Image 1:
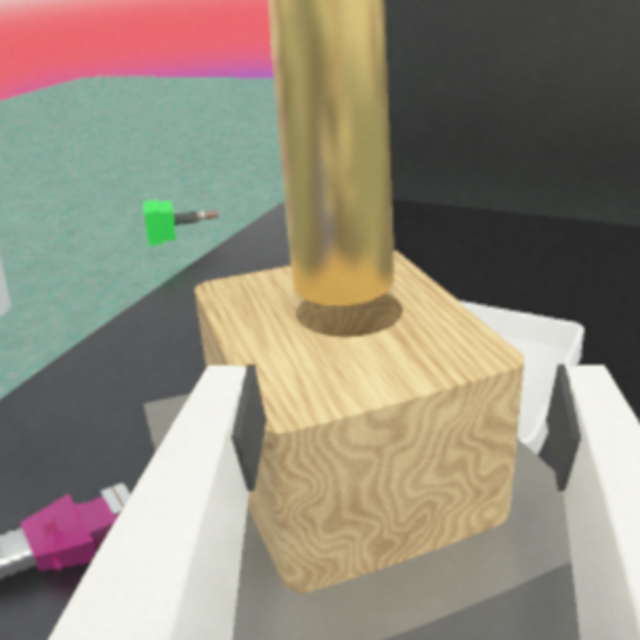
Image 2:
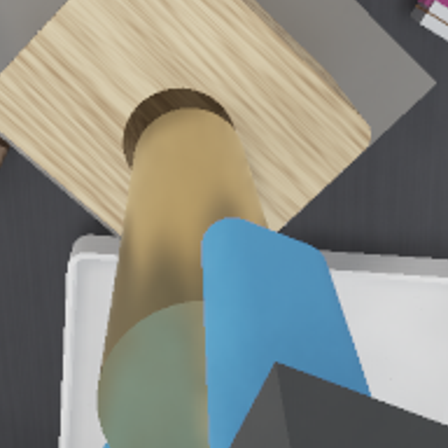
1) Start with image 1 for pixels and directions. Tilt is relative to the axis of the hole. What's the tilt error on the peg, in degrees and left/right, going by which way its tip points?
2° right
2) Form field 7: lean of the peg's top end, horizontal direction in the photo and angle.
Left, 2°
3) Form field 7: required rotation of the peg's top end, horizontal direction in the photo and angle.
Right, 2°
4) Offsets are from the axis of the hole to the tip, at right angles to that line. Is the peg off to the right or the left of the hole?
It's off to the left.
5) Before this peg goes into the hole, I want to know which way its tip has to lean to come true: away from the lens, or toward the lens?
Toward the lens
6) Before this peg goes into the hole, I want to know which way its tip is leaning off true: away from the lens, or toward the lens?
Away from the lens
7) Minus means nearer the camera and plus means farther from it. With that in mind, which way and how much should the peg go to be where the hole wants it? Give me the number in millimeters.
-3 mm
